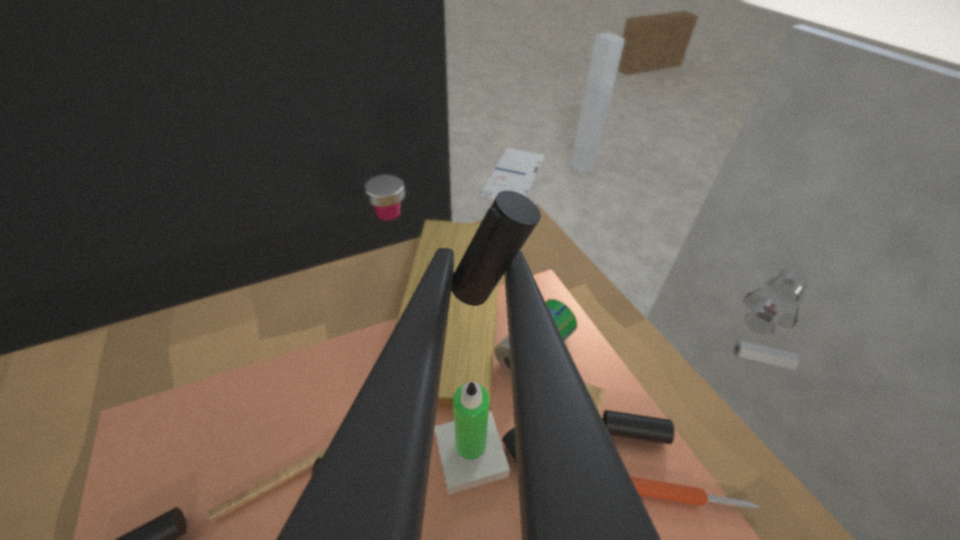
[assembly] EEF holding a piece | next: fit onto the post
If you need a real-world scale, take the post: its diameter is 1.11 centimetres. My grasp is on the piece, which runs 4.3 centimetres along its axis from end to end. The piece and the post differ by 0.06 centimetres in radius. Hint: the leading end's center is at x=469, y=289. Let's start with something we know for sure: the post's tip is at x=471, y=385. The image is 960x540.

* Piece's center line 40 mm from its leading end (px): x=515, y=212
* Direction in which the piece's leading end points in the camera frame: [-0.39, 0.65, 0.66]
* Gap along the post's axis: 68.3 mm
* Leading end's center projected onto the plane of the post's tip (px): x=468, y=380

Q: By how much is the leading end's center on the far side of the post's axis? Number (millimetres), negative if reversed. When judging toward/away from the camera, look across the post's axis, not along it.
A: 2.4

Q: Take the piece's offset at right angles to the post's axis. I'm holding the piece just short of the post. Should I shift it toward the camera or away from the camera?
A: I should shift it toward the camera.

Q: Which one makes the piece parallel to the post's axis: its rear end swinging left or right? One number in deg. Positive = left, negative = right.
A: 21
